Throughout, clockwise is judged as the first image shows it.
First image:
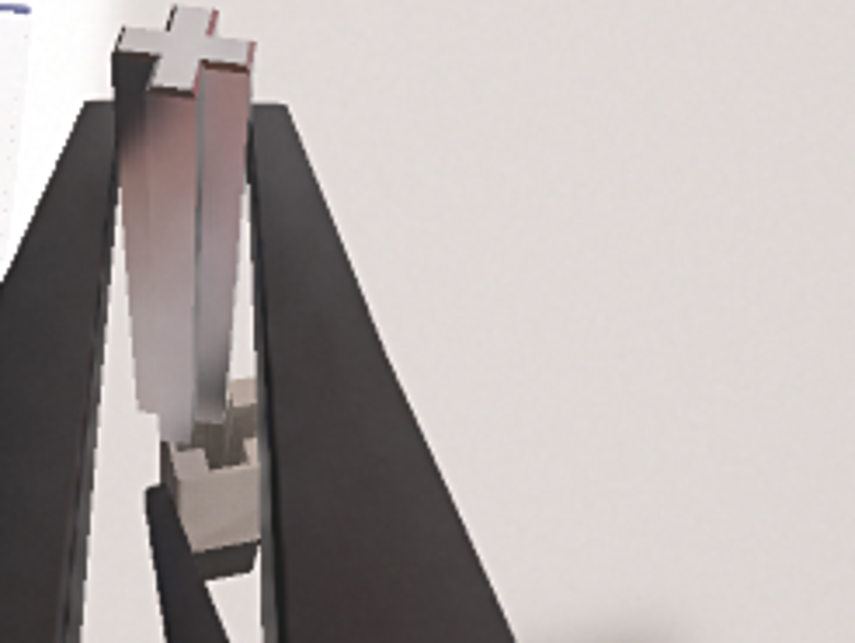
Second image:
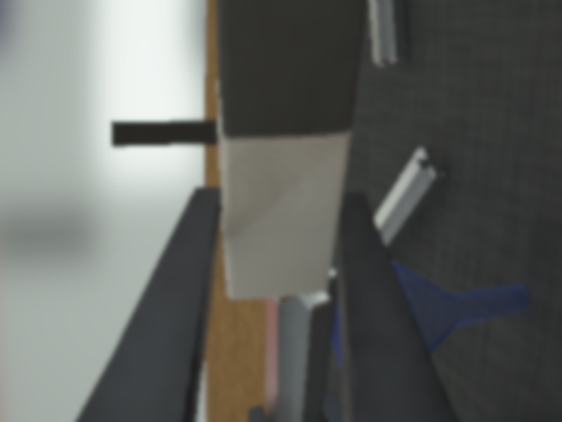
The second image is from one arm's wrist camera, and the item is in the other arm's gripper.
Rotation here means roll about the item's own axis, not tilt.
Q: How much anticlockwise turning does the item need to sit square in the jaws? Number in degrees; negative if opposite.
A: 9
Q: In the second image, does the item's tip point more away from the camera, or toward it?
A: toward
